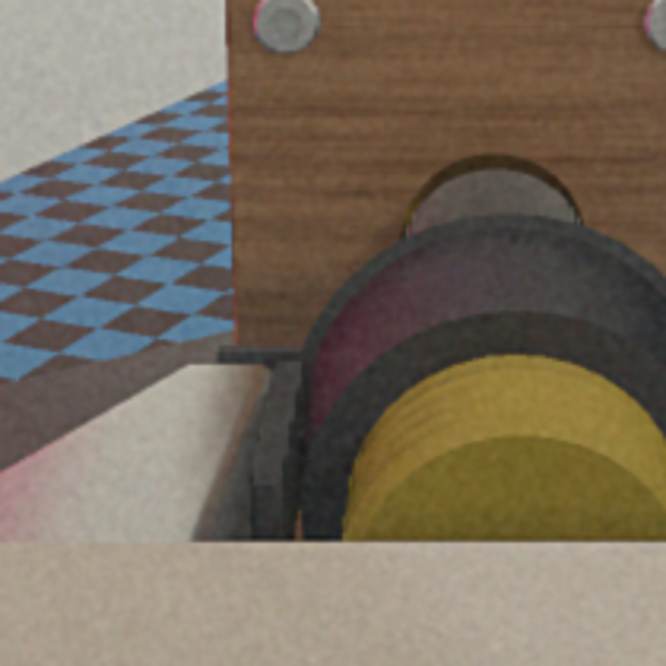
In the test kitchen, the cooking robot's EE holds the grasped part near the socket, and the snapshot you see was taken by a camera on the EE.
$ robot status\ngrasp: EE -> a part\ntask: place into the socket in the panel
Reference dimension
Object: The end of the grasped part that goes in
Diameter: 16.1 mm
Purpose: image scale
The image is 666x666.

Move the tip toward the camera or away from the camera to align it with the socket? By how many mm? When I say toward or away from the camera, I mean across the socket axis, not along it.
0.0 mm
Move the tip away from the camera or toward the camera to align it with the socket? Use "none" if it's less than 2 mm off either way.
none
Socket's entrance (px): (493, 242)
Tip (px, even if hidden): (493, 247)
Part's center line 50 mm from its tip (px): (514, 518)
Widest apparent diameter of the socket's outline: 185 px
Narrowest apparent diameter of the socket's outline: 175 px
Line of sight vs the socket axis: 19 deg
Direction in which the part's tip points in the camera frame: [0.00, -0.21, 0.98]
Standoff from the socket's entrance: 1.1 mm
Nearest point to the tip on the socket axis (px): (493, 246)
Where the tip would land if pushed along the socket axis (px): (493, 242)
